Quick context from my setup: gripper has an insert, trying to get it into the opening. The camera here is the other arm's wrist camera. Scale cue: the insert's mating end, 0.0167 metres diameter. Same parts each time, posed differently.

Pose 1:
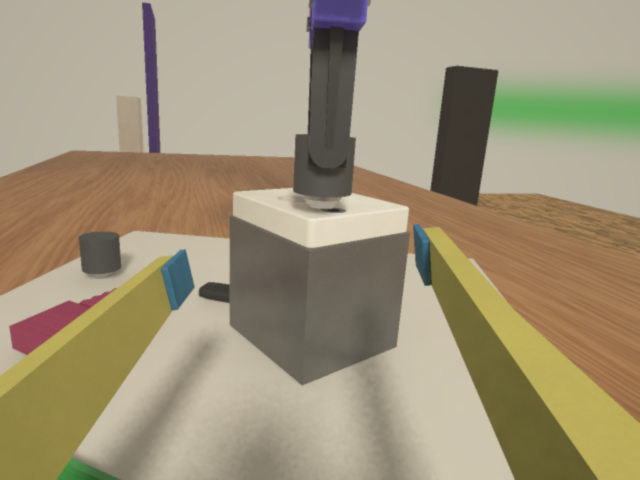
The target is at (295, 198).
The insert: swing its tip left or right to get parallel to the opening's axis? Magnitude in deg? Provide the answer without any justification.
0°

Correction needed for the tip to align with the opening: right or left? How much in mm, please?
12.1 mm left
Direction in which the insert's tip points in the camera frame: [-0.06, 0.96, 0.26]
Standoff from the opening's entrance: 3.0 mm

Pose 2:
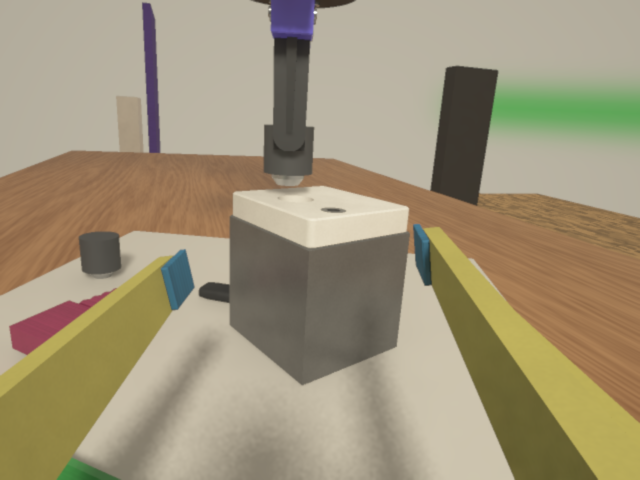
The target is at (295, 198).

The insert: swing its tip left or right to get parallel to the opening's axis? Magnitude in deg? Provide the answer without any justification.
0°

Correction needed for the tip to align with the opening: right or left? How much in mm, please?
4.5 mm right
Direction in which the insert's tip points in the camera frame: [-0.05, 0.96, 0.26]
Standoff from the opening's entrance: 5.4 mm

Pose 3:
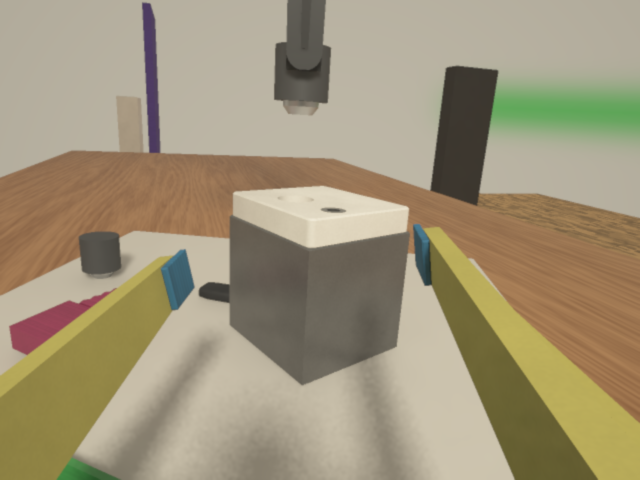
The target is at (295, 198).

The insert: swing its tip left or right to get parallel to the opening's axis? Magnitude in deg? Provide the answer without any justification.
0°

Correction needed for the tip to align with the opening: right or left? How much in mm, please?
0.4 mm left
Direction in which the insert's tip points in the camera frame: [-0.06, 0.96, 0.27]
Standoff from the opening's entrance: 40.4 mm
